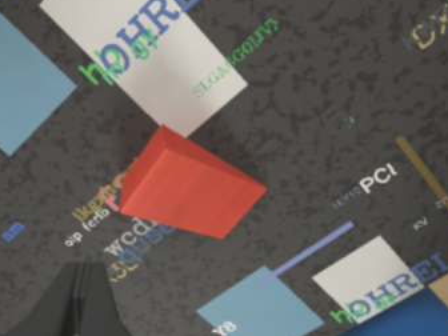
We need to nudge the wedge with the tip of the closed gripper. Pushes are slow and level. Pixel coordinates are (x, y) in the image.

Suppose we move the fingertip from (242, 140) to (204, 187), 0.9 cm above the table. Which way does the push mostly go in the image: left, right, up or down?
down

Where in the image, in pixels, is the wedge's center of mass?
(181, 184)

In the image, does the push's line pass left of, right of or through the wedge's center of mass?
Right of it

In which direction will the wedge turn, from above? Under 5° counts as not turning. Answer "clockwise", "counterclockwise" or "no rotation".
clockwise
